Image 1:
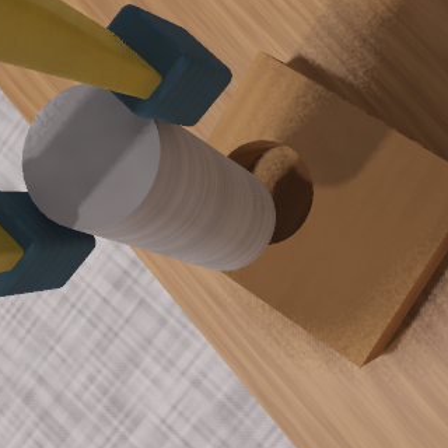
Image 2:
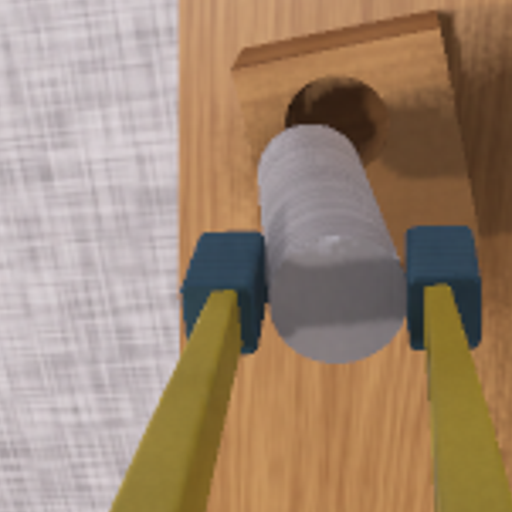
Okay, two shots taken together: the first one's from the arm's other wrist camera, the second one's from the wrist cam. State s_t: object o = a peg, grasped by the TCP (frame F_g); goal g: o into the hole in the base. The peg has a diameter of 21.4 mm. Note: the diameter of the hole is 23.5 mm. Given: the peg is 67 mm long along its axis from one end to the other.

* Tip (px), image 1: (224, 218)
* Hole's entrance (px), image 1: (261, 192)
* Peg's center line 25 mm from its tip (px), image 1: (184, 199)
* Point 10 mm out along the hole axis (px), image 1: (247, 191)
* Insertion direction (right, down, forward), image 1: [0.37, 0.01, 0.93]
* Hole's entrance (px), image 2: (337, 125)
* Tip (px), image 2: (309, 173)
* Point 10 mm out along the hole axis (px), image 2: (335, 139)
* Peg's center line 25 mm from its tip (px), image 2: (318, 212)
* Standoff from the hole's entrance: 22 mm
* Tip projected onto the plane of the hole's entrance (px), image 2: (315, 140)
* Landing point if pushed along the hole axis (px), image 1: (258, 219)
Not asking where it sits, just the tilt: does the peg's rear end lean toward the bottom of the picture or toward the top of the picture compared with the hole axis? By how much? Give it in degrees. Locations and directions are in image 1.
Up, 7.6°
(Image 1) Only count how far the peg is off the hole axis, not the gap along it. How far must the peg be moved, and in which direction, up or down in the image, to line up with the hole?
6 mm up
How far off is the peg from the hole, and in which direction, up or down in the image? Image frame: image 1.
6 mm down
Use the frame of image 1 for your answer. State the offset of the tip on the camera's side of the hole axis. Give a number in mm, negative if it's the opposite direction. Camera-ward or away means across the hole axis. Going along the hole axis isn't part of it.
-1
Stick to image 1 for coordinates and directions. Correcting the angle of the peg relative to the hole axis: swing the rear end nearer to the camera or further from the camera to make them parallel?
Further
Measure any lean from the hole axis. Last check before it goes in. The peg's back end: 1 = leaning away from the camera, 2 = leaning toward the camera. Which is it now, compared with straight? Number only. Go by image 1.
2
